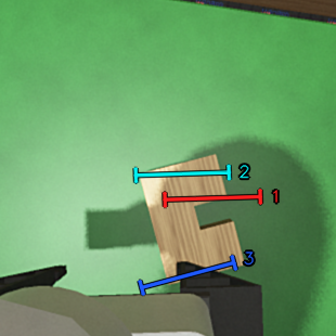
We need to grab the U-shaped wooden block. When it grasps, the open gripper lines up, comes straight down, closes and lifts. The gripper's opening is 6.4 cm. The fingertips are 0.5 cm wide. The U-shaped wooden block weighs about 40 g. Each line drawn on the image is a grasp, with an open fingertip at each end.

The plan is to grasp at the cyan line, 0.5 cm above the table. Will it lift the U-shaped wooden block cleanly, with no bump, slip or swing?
Yes
